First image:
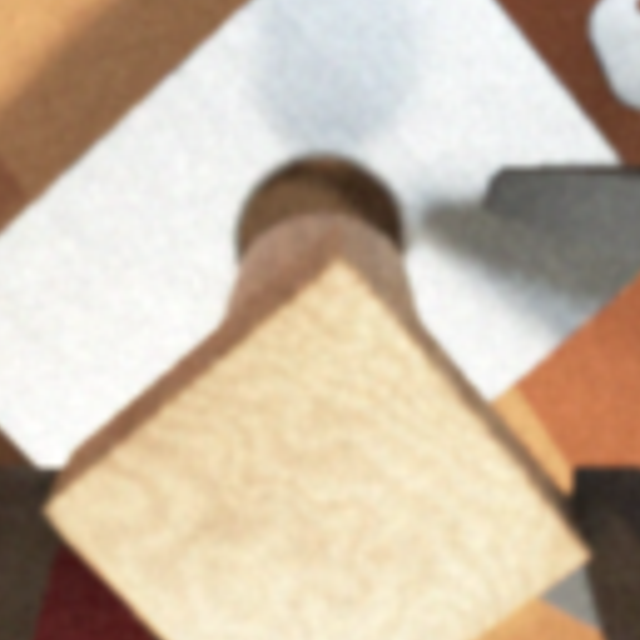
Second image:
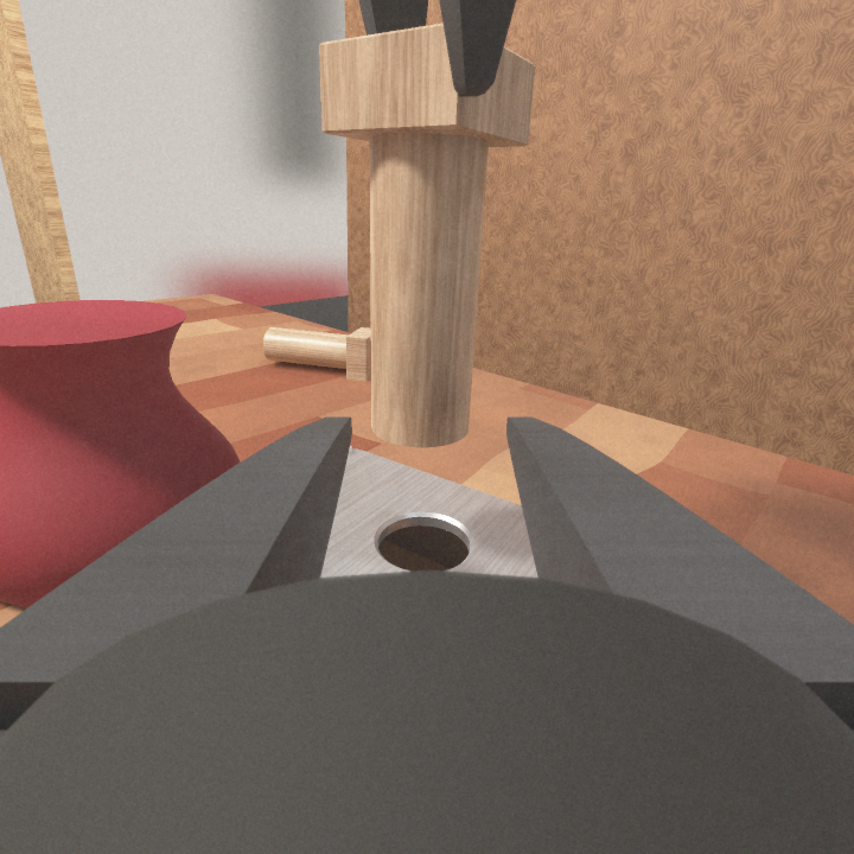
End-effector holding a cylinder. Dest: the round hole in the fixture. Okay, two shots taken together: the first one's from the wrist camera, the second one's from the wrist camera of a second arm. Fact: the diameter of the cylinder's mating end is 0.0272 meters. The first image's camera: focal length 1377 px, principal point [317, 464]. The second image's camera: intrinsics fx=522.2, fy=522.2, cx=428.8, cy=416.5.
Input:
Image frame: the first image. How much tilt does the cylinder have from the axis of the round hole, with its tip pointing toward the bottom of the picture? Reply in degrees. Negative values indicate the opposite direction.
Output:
-1

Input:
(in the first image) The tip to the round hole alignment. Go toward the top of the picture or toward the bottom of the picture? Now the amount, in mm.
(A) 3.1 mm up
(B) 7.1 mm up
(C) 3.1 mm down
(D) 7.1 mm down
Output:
A

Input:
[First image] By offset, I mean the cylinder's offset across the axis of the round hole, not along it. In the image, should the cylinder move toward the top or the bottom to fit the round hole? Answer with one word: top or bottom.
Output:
top

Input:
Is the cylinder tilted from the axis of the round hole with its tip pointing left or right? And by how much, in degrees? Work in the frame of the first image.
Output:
0°

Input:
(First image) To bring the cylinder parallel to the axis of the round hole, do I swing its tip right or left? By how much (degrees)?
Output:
0°

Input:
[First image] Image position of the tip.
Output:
[322, 307]

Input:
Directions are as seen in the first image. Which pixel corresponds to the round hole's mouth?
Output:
[321, 243]

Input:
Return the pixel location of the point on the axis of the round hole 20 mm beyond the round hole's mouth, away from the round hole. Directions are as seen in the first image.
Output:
[321, 263]

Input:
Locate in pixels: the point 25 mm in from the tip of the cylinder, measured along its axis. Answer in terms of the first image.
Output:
[321, 349]

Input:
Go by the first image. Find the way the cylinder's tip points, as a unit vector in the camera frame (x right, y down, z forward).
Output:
[0.01, -0.32, 0.95]

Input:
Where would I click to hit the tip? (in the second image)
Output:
[420, 426]

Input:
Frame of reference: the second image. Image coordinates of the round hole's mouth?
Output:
[424, 539]

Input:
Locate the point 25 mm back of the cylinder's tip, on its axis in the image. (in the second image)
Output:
[422, 339]

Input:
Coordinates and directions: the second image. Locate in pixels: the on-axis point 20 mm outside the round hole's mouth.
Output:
[427, 483]

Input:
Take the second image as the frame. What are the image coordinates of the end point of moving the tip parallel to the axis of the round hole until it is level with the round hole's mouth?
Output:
[414, 541]

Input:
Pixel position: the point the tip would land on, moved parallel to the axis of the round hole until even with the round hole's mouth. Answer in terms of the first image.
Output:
[322, 260]
